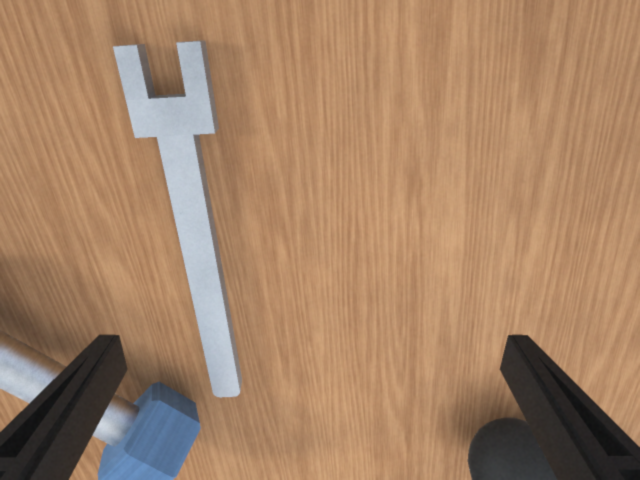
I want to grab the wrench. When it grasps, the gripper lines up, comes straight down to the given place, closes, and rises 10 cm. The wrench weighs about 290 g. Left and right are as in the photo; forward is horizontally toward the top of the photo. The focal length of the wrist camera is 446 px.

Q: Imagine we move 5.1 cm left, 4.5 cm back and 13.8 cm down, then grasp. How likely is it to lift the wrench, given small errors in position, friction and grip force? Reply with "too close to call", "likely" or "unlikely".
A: likely

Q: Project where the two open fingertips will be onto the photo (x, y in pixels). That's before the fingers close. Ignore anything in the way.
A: (145, 241) and (288, 241)

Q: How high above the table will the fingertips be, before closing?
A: 0.6 cm
